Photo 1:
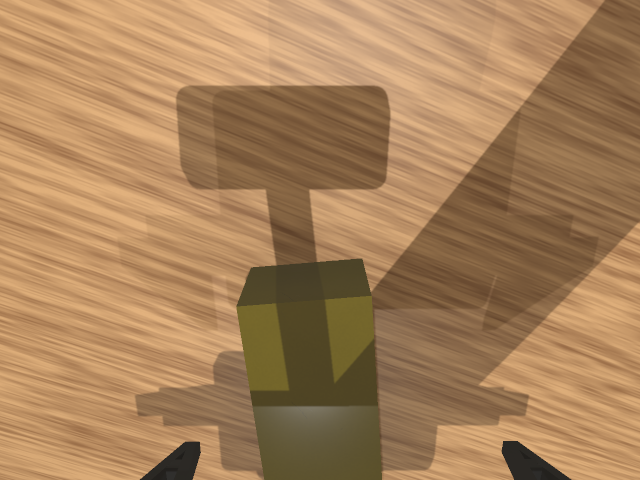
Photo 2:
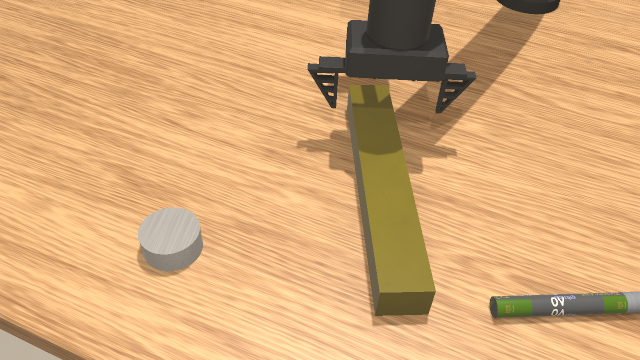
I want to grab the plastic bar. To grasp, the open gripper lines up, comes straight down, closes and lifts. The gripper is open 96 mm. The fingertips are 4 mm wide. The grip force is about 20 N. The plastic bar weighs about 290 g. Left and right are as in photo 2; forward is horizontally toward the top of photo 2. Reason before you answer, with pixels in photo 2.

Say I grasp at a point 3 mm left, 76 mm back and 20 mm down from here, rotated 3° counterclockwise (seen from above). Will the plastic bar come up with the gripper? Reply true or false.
Open fingertips: (333, 179) and (440, 181)
Their height above the table: 18 mm
Way in: clear.
The fingers overlap it by 14 mm from their tips.
Width at the pads: 40 mm
Once gripped, the pads press on it head-on.
Weight: about 290 g
Center of mass: (382, 182), 2 mm horizontally from the middle of where it's gripped
The pads can hold that.
Answer: true
